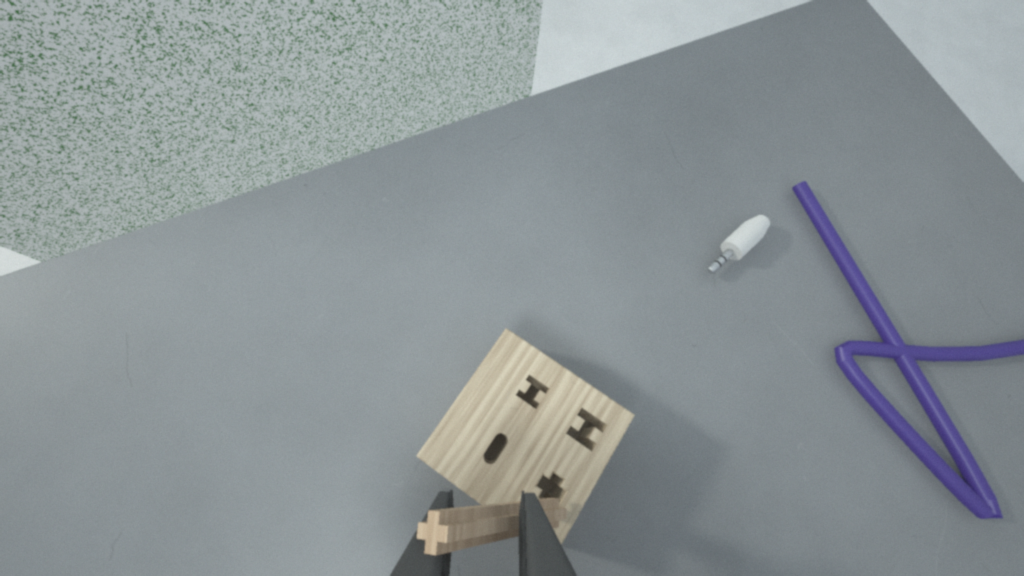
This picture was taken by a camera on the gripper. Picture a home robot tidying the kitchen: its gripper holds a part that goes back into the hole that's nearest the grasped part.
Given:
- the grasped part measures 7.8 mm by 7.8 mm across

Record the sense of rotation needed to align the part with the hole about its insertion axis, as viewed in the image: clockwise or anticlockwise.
clockwise

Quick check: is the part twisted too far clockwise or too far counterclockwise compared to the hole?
counterclockwise

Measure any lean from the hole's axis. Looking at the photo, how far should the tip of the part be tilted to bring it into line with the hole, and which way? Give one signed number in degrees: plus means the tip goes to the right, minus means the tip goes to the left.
-33°

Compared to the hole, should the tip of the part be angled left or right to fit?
Left.

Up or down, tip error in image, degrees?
Down 4°

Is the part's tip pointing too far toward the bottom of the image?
Yes

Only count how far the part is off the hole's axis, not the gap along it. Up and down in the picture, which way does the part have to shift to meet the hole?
Up
